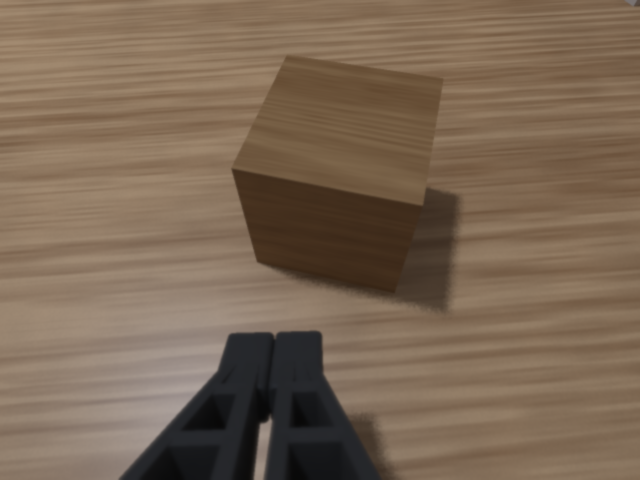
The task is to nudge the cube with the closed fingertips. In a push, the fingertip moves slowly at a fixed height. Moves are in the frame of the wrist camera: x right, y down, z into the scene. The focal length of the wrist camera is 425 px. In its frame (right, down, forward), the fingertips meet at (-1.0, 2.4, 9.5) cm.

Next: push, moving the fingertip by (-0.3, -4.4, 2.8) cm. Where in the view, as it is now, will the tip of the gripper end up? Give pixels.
(275, 171)

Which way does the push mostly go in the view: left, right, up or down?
up

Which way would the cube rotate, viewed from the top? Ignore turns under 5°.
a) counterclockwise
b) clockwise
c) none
b
